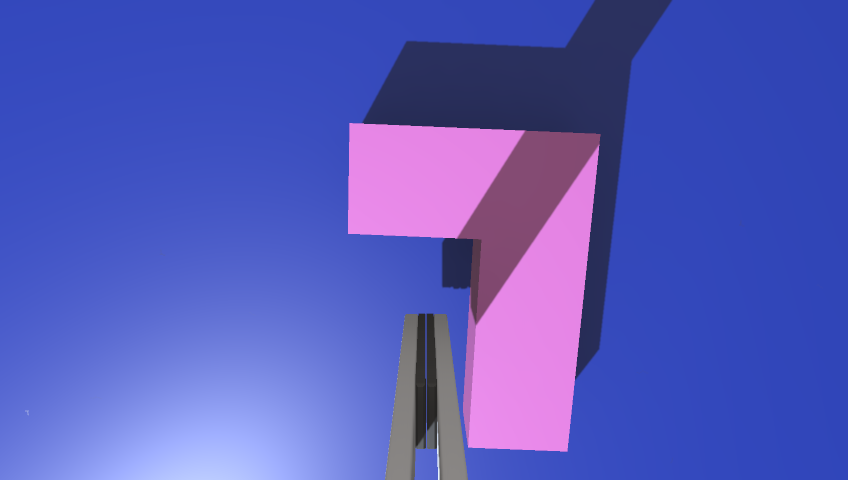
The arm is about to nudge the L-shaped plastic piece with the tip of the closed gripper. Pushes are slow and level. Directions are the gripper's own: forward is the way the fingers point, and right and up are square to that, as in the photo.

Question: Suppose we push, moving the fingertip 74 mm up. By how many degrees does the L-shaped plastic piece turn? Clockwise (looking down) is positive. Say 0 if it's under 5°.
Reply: 40
